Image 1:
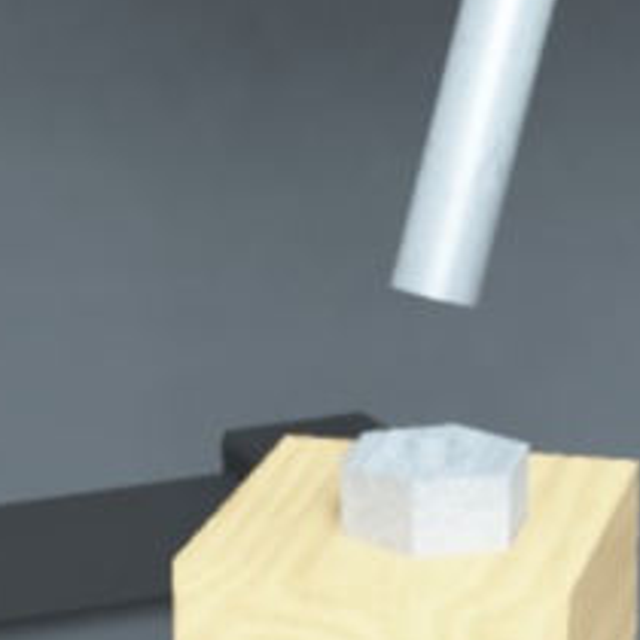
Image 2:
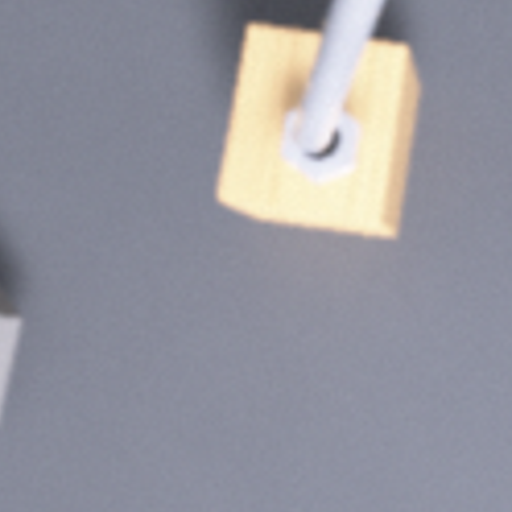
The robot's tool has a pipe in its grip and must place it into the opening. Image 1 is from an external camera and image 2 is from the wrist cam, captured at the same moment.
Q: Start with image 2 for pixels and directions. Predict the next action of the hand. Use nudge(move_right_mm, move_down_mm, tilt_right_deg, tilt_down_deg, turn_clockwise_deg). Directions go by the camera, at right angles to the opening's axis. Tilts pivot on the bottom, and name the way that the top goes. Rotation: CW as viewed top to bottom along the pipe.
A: nudge(0.0, -0.8, -13, 13, 0)
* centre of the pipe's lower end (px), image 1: x=433, y=295
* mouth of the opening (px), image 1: x=434, y=452
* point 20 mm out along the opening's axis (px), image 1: x=434, y=215
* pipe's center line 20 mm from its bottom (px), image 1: x=494, y=53
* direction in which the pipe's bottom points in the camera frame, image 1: [-0.23, 0.97, 0.09]
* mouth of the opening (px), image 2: x=319, y=139
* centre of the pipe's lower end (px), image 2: x=310, y=134
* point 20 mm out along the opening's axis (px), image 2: x=306, y=125
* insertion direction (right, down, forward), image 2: [-0.04, 0.21, 0.98]
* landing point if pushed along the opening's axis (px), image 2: x=319, y=143
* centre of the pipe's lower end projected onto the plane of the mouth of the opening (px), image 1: x=433, y=455
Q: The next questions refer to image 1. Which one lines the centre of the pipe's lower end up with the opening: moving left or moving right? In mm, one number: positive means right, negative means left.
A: 0.1
